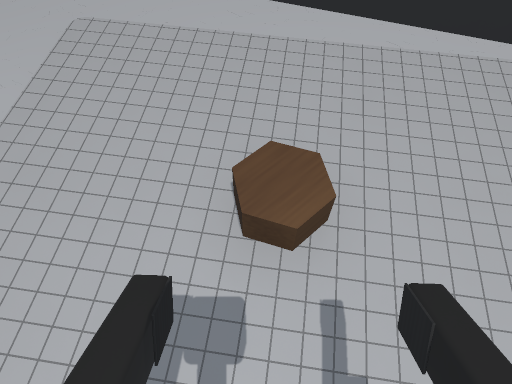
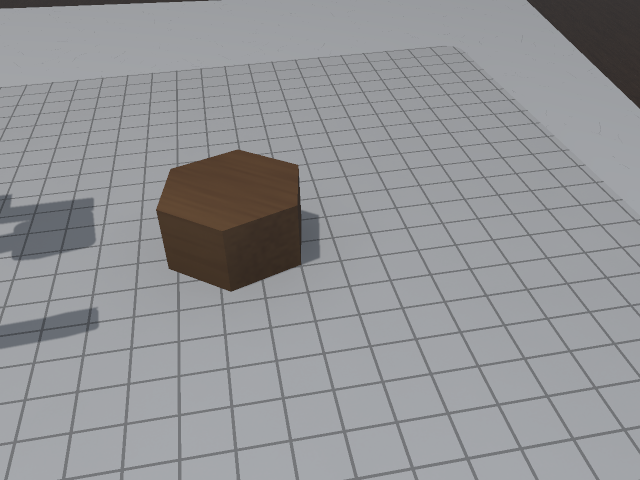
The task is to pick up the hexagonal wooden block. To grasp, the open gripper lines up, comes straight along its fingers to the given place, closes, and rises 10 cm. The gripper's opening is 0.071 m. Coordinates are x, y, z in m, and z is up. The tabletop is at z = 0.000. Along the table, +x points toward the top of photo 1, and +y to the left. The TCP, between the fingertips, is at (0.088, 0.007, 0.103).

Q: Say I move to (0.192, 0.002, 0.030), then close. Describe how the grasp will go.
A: It's held firmly, and lifts cleanly.

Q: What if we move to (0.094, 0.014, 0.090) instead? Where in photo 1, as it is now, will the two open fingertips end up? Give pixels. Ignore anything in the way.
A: (162, 291) and (365, 297)

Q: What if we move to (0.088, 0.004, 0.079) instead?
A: (192, 318) and (386, 324)
